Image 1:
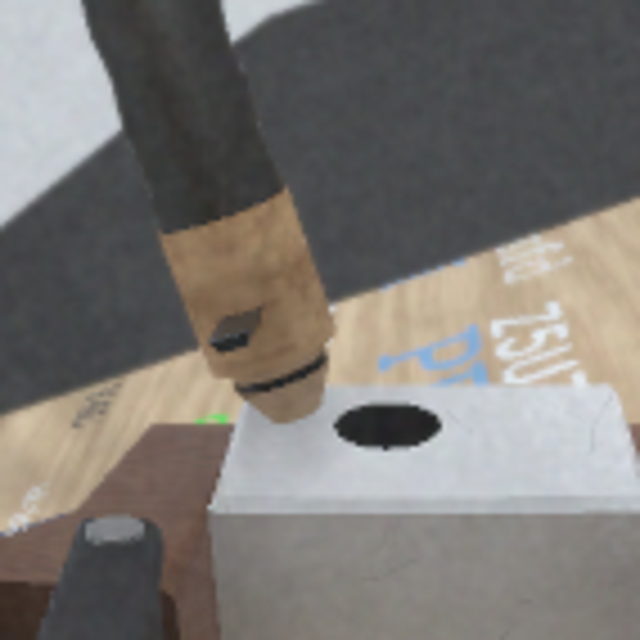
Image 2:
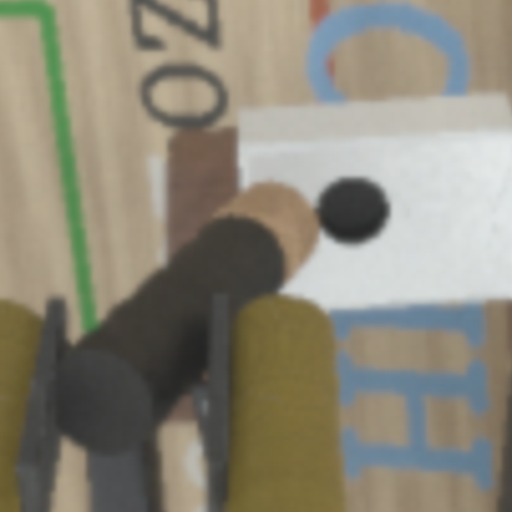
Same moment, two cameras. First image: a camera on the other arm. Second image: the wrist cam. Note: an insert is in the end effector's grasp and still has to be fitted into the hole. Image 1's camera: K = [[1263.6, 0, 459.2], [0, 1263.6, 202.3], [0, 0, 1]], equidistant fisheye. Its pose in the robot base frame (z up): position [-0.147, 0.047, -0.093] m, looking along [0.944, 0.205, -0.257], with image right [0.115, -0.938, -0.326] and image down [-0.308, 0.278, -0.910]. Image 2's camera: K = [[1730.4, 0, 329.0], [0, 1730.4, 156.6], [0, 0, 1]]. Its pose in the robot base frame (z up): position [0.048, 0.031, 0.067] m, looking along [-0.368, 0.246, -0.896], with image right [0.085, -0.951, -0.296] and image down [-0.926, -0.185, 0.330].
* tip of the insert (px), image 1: [296, 412]
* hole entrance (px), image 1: [388, 425]
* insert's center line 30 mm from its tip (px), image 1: [187, 110]
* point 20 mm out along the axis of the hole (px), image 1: [384, 221]
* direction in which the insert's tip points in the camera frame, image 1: [0.30, 0.93, 0.20]
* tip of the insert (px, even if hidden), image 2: [288, 212]
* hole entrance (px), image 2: [352, 211]
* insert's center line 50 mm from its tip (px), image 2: [149, 352]
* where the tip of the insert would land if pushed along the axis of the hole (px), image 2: [288, 209]
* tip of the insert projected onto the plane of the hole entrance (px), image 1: [297, 420]

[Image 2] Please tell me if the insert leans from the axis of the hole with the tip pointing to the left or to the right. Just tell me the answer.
right

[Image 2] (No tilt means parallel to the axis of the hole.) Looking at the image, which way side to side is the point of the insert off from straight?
Right

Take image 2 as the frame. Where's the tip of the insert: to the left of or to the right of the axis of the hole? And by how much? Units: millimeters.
left, 8.6 mm

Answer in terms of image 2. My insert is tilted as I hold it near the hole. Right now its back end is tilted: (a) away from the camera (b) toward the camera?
b

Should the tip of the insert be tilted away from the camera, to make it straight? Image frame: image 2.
No

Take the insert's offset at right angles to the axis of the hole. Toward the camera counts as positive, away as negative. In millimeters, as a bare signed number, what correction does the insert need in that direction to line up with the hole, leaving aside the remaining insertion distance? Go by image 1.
1.5

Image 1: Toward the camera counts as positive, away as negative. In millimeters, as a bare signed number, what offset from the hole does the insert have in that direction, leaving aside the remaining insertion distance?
-1.5
